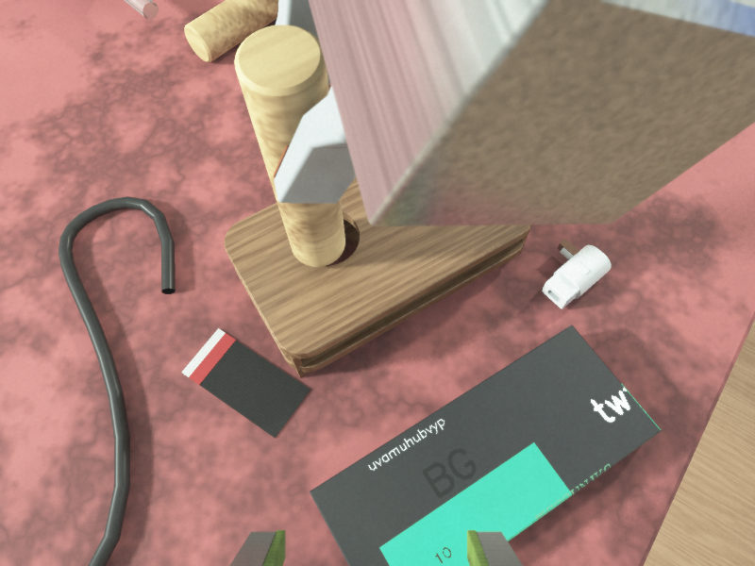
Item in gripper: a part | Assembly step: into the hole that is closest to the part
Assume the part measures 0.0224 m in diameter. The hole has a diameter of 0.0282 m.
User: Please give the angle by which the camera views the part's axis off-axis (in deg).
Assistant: 26.1 degrees

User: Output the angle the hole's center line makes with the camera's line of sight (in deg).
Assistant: 32.1 degrees

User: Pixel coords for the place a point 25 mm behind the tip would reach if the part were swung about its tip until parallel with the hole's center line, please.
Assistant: (311, 208)

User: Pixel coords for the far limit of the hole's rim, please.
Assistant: (321, 209)

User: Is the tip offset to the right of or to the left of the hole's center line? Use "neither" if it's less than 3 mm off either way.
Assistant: Left

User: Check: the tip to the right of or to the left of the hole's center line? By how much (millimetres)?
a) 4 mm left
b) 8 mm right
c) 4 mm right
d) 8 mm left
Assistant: a

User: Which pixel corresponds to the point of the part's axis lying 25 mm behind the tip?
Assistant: (312, 214)

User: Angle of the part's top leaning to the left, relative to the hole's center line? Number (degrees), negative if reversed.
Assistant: -0.1

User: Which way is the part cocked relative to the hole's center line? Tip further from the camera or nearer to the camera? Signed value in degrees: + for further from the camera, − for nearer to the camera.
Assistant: 5.5

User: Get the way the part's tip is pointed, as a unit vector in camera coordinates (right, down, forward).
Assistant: [0.00, 0.38, 0.93]

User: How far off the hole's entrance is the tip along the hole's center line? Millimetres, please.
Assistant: 4 mm

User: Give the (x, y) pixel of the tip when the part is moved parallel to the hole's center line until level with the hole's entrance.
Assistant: (319, 247)

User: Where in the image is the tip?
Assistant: (318, 243)

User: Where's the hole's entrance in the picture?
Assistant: (326, 236)

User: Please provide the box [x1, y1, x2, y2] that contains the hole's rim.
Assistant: [293, 209, 359, 265]

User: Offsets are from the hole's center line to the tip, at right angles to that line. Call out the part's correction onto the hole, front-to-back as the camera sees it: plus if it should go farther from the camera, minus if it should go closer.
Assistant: +5 mm

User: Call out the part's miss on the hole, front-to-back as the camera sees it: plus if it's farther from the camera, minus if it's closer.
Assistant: -5 mm
